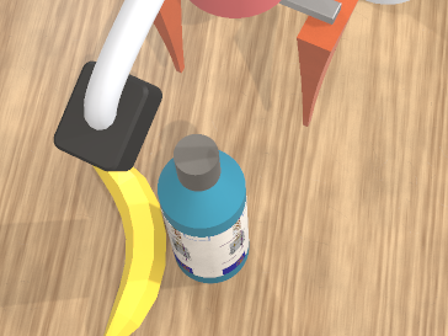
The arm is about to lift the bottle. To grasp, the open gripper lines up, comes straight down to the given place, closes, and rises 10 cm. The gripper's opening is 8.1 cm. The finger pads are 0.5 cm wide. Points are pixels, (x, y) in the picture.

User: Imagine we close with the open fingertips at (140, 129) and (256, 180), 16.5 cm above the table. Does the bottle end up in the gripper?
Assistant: Yes.
